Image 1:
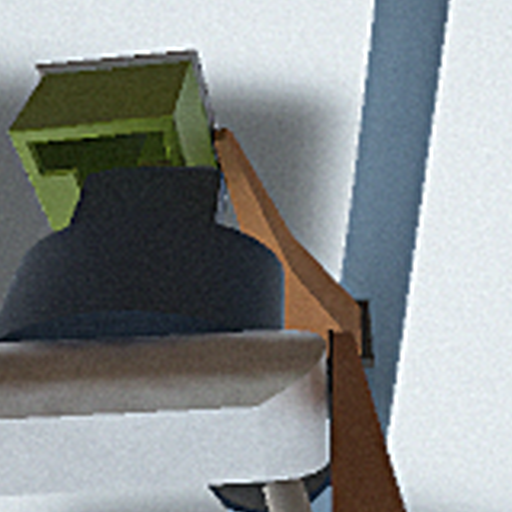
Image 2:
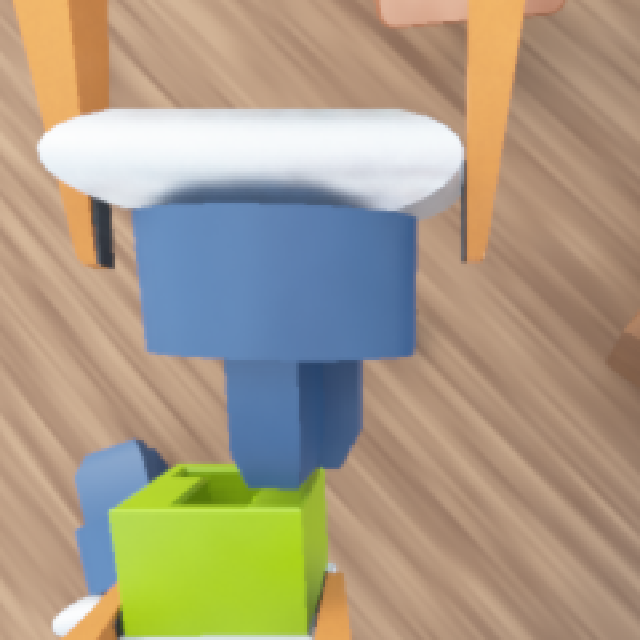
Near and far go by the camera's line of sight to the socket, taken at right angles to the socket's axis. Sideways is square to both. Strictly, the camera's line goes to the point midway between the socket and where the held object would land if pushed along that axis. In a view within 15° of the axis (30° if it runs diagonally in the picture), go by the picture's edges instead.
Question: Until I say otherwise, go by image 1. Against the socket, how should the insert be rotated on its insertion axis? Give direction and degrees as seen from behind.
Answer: Anticlockwise 5°

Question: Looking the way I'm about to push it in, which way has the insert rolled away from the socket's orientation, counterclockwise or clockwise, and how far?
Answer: Clockwise, 5°.

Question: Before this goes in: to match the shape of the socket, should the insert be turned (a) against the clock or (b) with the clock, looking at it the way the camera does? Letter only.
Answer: a

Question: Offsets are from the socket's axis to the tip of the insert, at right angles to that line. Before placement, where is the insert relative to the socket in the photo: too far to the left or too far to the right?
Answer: It's too far to the right.
